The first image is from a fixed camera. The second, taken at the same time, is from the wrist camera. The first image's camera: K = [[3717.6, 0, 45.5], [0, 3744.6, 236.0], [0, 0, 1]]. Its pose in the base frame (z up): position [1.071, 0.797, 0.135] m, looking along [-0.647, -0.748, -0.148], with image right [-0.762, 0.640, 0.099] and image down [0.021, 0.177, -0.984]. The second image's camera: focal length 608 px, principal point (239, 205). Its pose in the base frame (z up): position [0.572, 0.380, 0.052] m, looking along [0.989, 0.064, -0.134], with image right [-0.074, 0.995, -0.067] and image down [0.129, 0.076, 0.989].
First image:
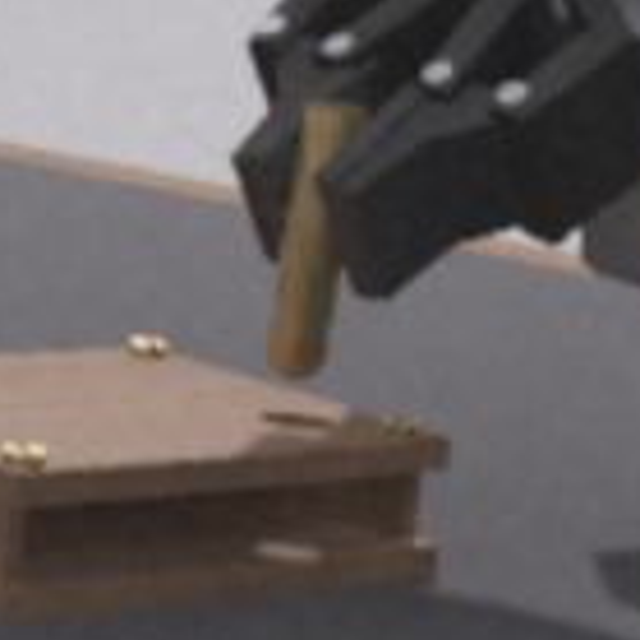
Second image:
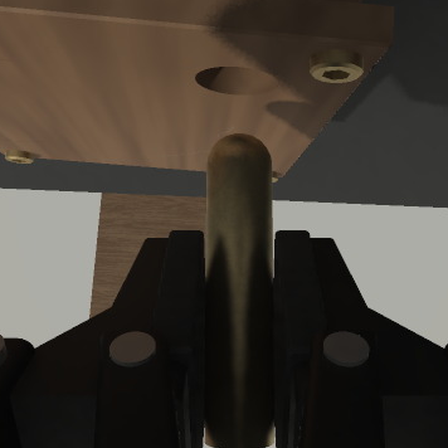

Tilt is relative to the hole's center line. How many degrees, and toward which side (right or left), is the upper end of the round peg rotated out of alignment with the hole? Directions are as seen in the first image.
3° to the right
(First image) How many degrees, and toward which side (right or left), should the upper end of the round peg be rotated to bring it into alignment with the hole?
3° to the left
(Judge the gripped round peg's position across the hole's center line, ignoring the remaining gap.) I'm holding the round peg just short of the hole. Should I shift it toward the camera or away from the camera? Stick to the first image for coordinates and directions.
I should shift it away from the camera.
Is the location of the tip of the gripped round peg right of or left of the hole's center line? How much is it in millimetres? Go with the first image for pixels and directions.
Left, 1.5 mm
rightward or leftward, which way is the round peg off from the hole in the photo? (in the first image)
leftward
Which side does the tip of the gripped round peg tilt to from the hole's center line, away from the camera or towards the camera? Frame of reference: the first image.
Away
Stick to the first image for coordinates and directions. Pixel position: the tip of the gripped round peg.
(292, 379)
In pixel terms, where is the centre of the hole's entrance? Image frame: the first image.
(297, 420)
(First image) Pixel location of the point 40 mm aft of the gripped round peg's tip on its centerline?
(332, 131)
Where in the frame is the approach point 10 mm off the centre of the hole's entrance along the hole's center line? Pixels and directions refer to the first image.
(304, 358)
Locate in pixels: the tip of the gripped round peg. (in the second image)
(239, 134)
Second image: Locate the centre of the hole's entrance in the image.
(236, 81)
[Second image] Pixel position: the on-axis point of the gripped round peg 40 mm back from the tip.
(239, 412)
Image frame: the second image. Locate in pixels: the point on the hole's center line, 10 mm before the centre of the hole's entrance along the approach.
(231, 149)
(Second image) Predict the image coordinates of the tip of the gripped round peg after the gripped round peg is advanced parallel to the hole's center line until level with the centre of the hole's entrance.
(242, 89)
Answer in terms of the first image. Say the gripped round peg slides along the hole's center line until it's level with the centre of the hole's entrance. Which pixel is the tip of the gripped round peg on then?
(287, 423)
